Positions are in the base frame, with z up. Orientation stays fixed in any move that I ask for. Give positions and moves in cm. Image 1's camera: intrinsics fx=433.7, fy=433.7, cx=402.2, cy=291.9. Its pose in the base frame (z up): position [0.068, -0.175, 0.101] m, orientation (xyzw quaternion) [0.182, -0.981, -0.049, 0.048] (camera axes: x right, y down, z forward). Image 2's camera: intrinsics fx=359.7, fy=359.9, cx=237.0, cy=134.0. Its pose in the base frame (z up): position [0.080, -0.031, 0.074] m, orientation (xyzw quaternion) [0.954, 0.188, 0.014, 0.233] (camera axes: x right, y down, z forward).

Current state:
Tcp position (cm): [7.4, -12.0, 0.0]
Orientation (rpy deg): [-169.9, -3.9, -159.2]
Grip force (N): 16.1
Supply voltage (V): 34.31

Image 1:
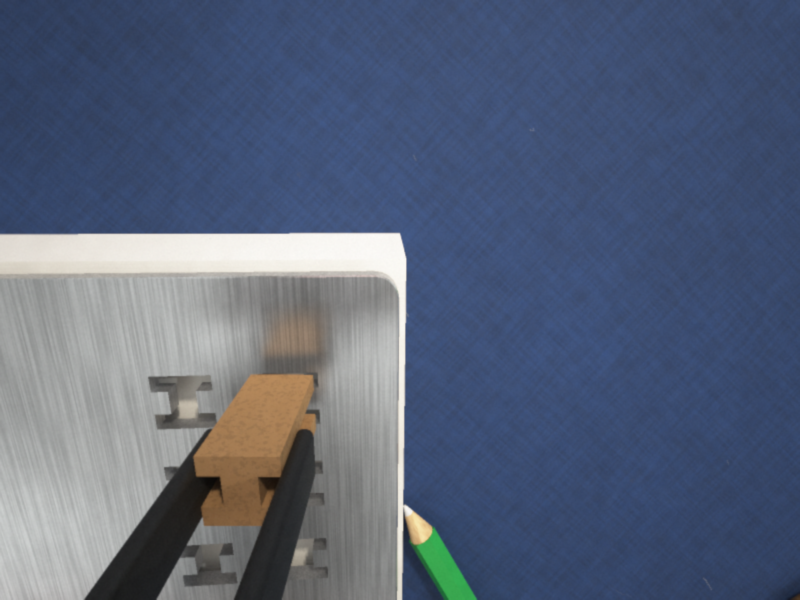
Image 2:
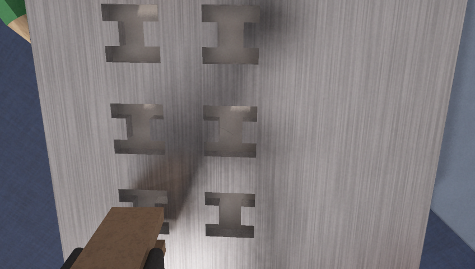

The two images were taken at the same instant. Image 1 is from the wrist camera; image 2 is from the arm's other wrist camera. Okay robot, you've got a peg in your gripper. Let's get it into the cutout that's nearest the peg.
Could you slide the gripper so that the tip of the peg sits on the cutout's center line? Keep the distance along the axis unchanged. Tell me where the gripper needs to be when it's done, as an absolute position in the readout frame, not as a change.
[7.3, -11.7, -0.1]
